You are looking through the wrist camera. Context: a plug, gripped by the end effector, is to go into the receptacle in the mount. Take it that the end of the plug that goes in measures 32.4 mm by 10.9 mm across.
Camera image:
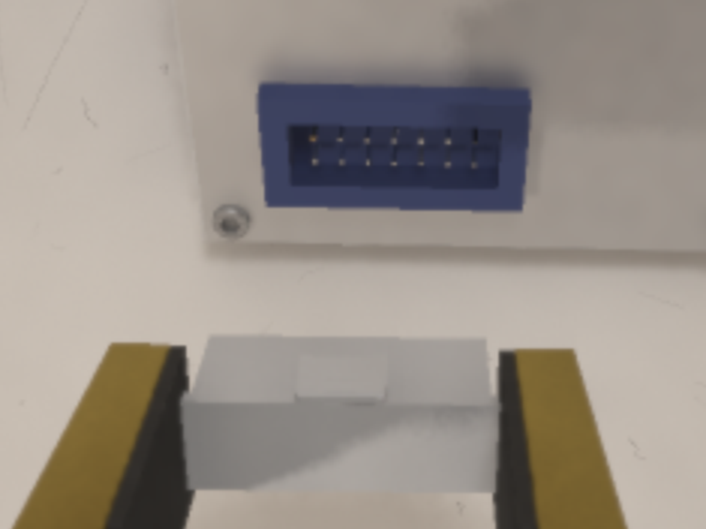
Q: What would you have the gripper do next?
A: Swing the plug's tail end 13.7° away from the viewer, pivoting on its leading end. Move the plug 4.1 mm to the right and 6.4 mm away from the viewer. Then guide it straight in.
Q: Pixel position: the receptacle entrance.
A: (394, 157)
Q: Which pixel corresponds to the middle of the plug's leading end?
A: (348, 375)
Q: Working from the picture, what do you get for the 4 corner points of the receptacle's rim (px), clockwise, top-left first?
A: (286, 124), (501, 128), (497, 190), (290, 185)
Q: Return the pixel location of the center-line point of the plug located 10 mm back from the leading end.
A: (344, 420)
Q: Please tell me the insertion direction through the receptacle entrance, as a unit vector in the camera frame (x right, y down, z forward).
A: [0.00, -0.66, 0.75]
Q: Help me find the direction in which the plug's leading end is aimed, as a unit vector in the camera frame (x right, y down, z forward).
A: [-0.01, -0.47, 0.88]
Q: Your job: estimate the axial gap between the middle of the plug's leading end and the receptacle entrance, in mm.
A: 55.8
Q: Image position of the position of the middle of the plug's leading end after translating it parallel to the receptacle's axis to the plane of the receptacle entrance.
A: (370, 120)
